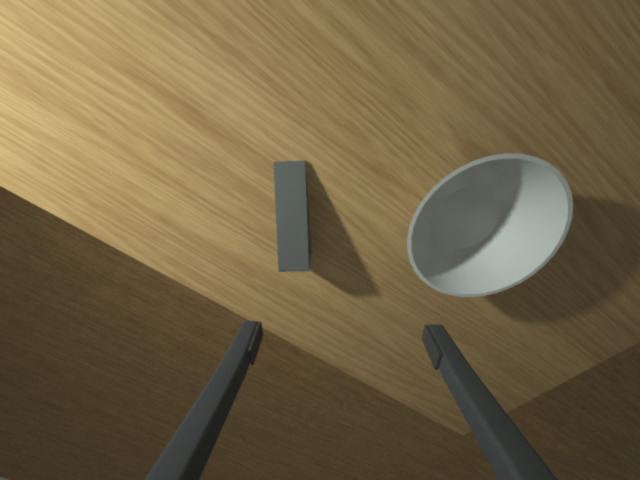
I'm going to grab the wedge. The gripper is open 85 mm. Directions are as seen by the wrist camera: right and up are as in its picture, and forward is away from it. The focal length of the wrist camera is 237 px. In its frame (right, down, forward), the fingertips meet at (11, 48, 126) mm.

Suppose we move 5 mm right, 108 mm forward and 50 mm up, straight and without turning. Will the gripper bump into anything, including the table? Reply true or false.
true

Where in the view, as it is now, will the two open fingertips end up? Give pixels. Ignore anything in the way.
(293, 238) and (380, 238)

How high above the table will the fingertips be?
19 mm

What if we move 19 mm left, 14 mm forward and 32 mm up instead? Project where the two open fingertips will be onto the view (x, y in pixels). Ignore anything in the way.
(235, 265) and (379, 266)

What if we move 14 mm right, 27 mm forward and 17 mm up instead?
(293, 287) and (425, 288)

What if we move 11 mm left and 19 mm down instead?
(242, 363) and (402, 367)

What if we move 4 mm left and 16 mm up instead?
(255, 299) and (415, 301)

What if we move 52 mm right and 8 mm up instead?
(358, 313) and (521, 316)

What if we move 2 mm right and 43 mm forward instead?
(280, 306) and (399, 308)

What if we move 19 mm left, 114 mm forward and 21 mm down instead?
(270, 307) and (354, 308)

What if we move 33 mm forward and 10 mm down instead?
(274, 324) and (401, 327)
